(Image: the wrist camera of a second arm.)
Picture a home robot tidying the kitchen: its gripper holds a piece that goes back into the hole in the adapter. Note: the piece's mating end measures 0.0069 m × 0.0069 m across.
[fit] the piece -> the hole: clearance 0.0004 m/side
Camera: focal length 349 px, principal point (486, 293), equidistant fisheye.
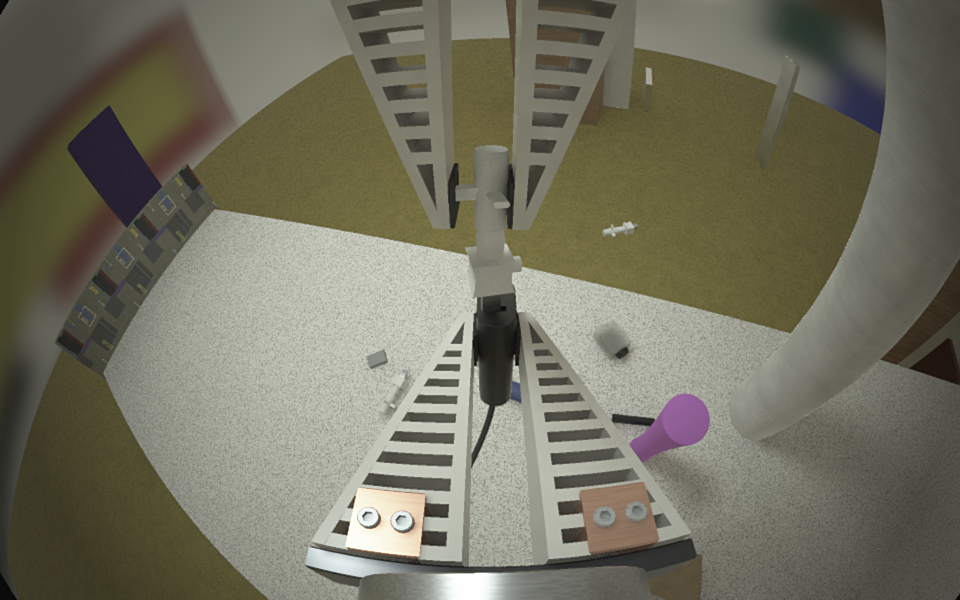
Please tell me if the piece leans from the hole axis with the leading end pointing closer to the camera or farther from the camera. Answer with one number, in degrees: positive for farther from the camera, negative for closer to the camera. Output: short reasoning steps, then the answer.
Leading end at (489, 306)
50 mm back along its center line: (491, 177)
If it were straight, that would be at (488, 178)
The difference has a component of 1.5 px farther from the camera
At about 1.11 px/mm, that's 1.5 / 1.11 = 1.4 mm
Its rear end leans asin(1.4 / 50) = 2° that way, so its leading end points closer to the camera
Answer: -2
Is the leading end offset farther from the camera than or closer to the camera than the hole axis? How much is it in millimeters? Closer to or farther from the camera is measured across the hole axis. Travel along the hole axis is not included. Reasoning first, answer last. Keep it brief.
Leading end at (489, 306), hole at (496, 304)
Gap along the axis ≈ 1.2 mm
Pushed straight in, it lands at (489, 308)
Its miss has a component of 3.7 px closer to the camera
Scale that way ≈ 1.71 px/mm
Offset = 3.7 / 1.71 = 2.2 mm
Answer: closer, 2.2 mm
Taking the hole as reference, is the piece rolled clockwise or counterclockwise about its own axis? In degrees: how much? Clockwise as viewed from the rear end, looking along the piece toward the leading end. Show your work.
Across its leading end, its midline runs from (480, 307) to (498, 304)
Matched to the hole, that would run from (480, 305) to (498, 306)
So it's rolled about 14° counterclockwise
Answer: counterclockwise, 14°
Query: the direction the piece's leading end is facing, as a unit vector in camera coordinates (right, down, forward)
[0.00, 0.80, 0.61]
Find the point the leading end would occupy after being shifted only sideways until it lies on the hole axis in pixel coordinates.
(496, 302)
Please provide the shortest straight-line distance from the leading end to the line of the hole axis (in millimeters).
3.4 mm
